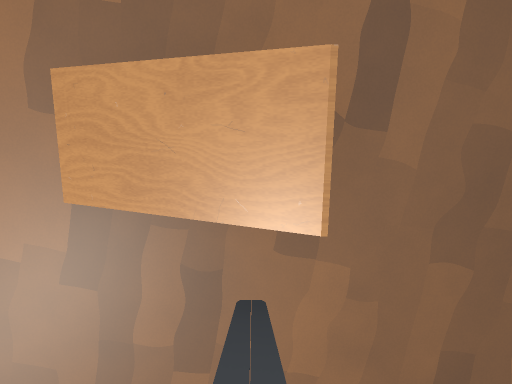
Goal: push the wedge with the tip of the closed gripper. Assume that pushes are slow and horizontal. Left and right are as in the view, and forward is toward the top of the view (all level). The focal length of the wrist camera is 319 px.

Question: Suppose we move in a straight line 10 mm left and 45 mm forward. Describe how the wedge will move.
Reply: It slides along with almost no turn.

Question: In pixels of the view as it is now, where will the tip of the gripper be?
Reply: (221, 185)

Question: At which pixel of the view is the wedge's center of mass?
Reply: (216, 141)

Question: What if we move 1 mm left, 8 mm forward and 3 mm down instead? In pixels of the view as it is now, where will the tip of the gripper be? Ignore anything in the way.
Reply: (248, 280)

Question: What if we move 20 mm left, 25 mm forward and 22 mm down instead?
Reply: (205, 221)

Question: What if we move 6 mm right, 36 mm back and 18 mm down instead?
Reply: (266, 357)

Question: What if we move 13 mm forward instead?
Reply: (250, 272)

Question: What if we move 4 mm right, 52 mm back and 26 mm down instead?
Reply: (260, 374)

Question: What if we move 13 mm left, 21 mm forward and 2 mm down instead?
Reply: (215, 248)
